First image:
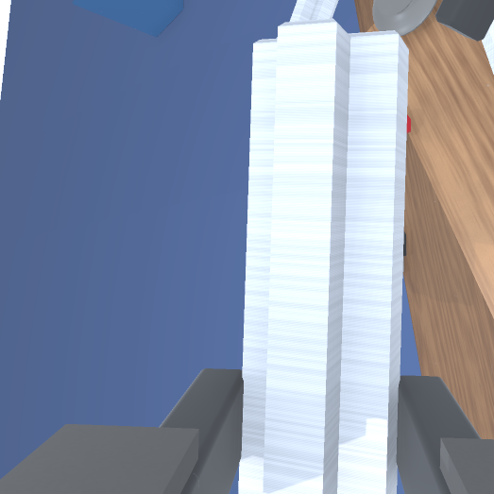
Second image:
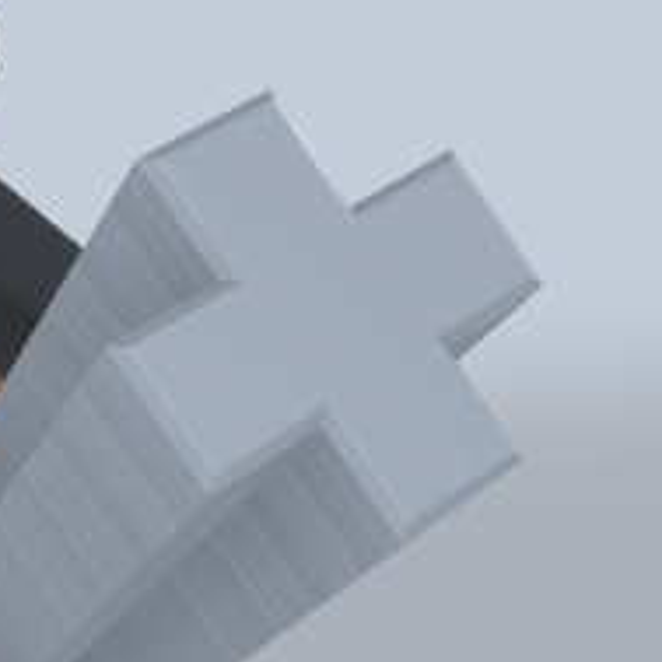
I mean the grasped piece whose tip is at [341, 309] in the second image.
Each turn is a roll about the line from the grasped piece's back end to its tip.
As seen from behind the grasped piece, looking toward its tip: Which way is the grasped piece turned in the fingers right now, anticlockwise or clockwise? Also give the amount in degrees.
anticlockwise, 18°
